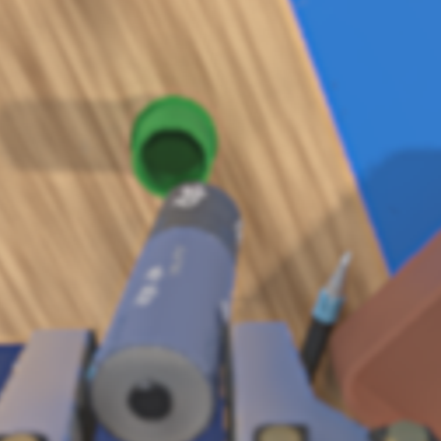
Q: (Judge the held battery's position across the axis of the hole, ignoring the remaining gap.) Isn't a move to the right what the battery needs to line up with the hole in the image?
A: No
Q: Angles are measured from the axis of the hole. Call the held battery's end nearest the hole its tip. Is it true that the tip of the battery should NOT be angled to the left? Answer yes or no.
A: no
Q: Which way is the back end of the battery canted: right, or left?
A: It's canted left.
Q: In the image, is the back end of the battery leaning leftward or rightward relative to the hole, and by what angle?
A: Leftward, 6°
